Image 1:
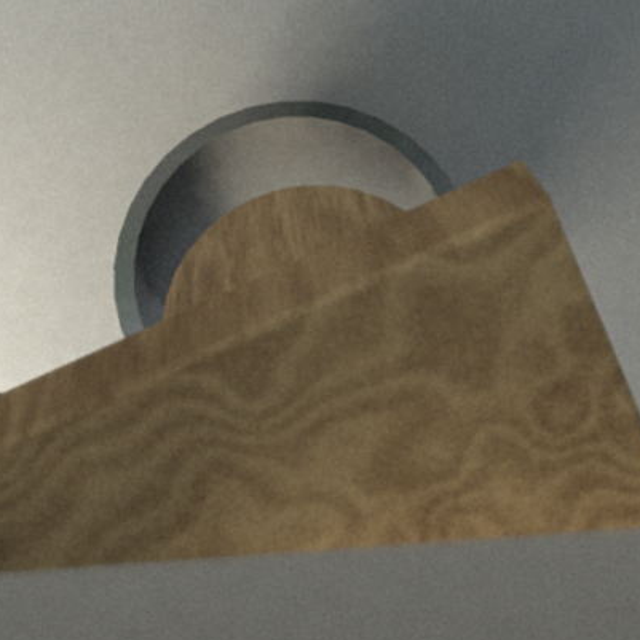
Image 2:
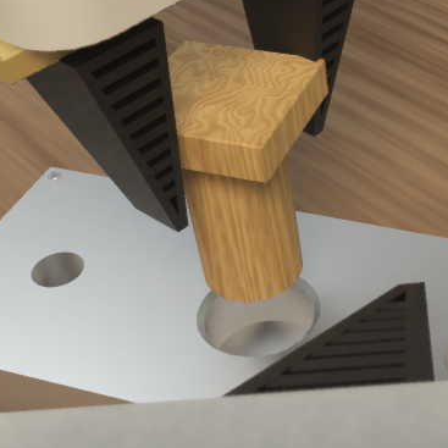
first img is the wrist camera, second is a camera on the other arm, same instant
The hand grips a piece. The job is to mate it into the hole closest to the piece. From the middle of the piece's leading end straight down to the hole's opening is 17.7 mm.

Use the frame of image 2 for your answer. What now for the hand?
It's lined up and straight, so slide it straight in.
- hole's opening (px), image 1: (296, 282)
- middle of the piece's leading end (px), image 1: (315, 335)
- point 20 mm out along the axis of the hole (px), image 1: (305, 339)
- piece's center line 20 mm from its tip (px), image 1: (327, 405)
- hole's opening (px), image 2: (258, 311)
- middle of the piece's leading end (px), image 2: (253, 267)
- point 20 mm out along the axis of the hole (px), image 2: (249, 263)
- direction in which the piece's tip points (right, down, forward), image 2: [0.04, 0.73, 0.68]
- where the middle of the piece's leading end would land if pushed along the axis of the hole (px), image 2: (261, 310)
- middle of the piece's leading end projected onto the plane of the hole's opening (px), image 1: (306, 284)
